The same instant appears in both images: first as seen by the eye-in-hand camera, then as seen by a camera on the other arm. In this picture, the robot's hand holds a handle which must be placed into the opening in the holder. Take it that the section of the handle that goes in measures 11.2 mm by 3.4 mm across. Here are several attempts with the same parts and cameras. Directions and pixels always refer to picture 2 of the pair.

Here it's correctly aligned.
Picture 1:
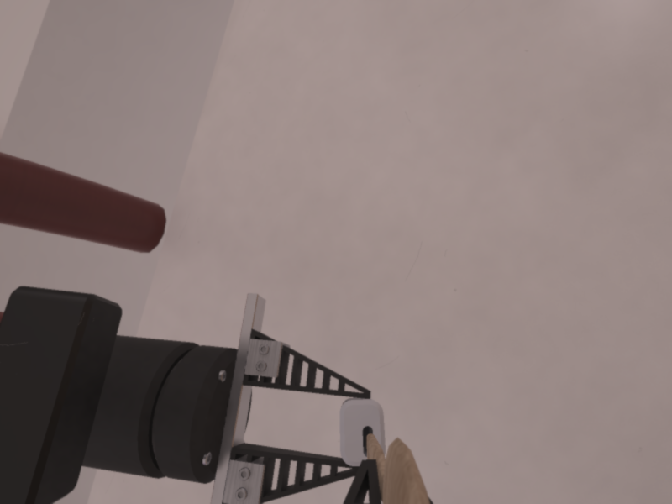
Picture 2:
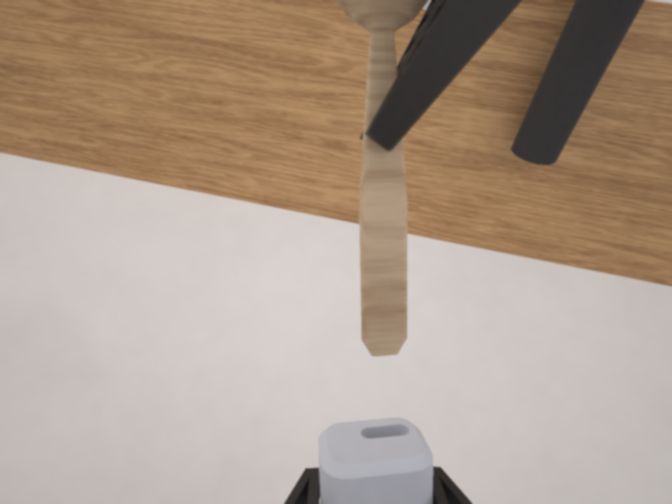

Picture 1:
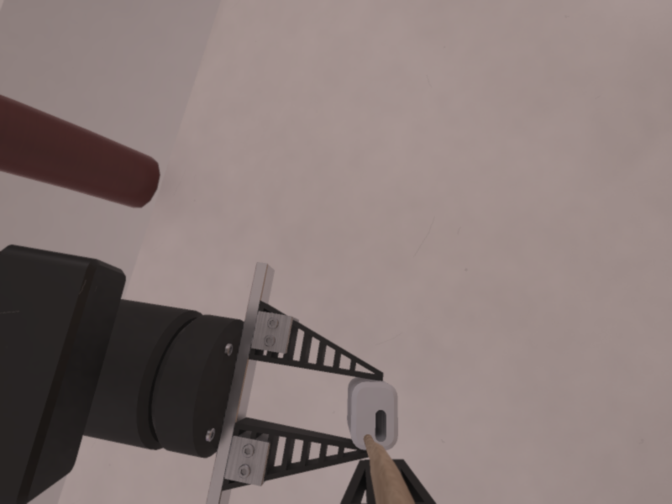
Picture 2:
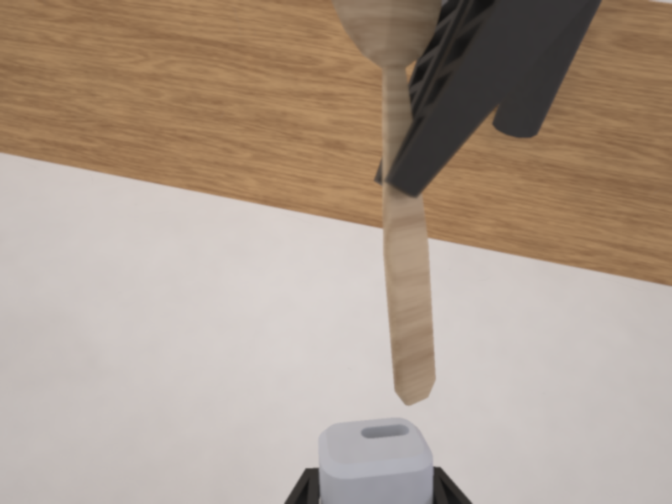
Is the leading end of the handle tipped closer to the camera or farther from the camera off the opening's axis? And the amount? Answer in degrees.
4 deg farther
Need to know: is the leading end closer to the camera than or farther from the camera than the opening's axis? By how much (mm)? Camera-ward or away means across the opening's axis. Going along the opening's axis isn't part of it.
3.2 mm closer
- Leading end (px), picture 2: (416, 399)
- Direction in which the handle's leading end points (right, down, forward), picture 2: [0.11, 0.97, 0.22]

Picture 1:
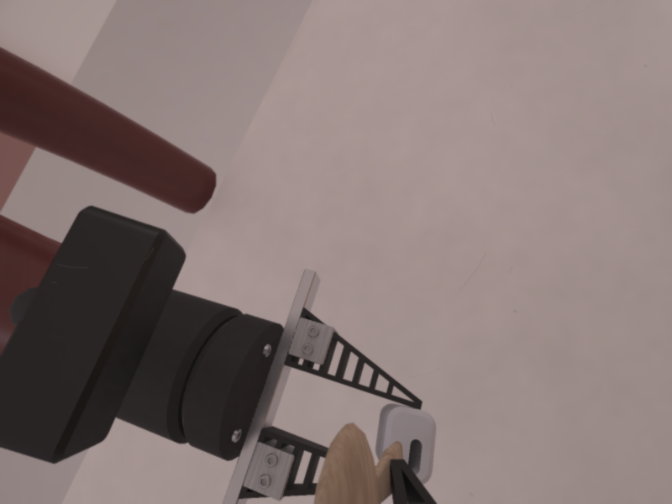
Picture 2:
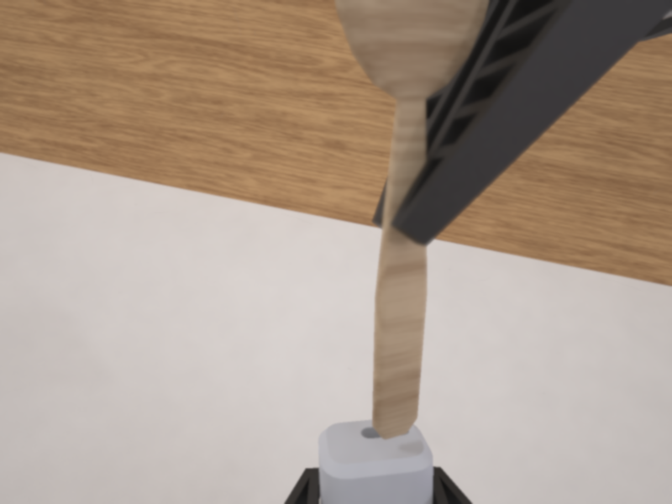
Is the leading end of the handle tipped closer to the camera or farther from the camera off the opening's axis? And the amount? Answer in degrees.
12 deg farther
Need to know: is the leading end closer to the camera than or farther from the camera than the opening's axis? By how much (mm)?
6.0 mm closer
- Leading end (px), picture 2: (394, 433)
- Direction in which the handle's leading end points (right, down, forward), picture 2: [0.02, 0.93, 0.36]

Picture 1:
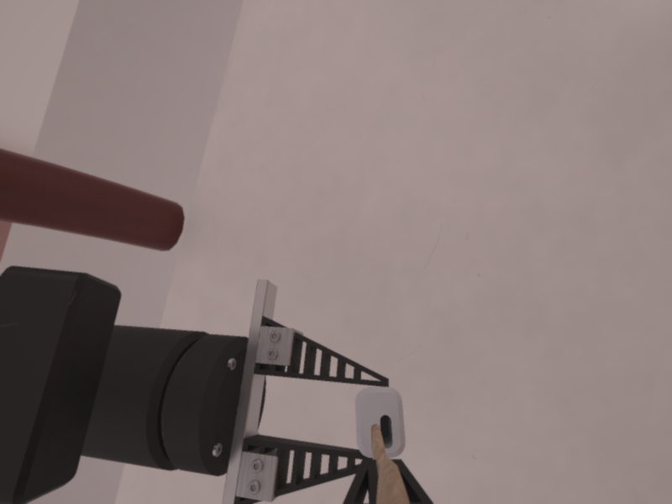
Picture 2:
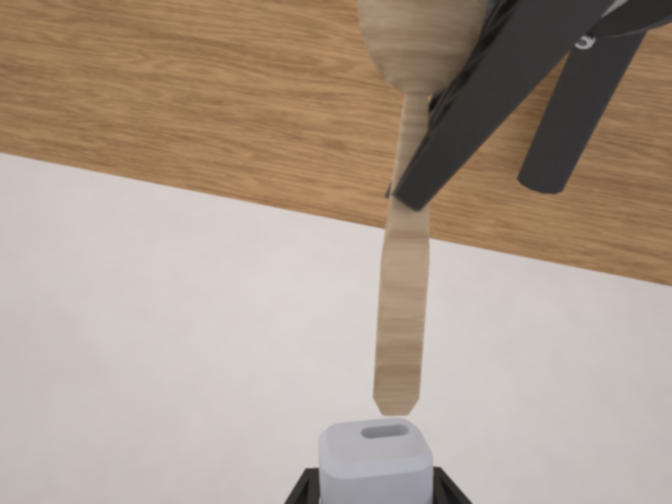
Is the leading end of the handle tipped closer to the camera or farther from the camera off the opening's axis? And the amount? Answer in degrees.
2 deg closer
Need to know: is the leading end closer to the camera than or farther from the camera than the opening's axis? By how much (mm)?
3.9 mm closer
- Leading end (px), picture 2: (394, 413)
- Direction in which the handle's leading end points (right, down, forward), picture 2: [-0.04, 0.99, 0.13]
